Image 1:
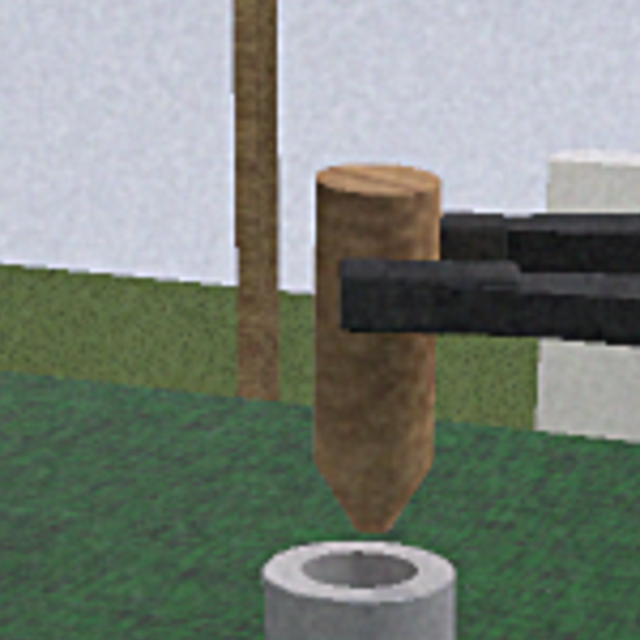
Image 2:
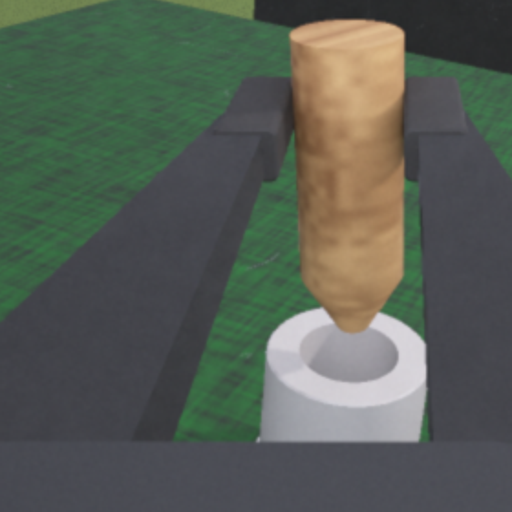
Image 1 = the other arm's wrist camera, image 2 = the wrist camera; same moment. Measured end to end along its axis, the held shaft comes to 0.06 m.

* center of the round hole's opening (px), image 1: [359, 569]
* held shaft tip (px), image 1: [372, 526]
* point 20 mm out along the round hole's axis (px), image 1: [361, 457]
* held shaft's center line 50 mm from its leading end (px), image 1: [377, 239]
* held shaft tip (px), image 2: [353, 324]
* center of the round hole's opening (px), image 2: [349, 351]
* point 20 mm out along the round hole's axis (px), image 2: [359, 265]
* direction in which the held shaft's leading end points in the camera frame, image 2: [0.00, 0.94, 0.34]
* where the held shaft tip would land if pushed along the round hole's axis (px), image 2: [349, 357]
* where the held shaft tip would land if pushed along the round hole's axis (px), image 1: [371, 569]

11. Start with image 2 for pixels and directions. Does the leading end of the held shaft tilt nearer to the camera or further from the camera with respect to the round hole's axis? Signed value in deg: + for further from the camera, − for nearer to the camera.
0

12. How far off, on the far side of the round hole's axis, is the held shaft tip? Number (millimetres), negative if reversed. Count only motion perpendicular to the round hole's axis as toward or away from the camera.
-2

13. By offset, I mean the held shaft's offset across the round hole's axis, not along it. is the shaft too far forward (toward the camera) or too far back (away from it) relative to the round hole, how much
too far forward, 2 mm

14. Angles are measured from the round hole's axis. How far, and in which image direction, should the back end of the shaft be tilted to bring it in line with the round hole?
7° to the right

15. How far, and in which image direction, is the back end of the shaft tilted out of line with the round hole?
7° to the left

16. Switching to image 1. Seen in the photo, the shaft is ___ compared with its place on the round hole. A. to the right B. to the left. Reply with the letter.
A

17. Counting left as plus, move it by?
2 mm
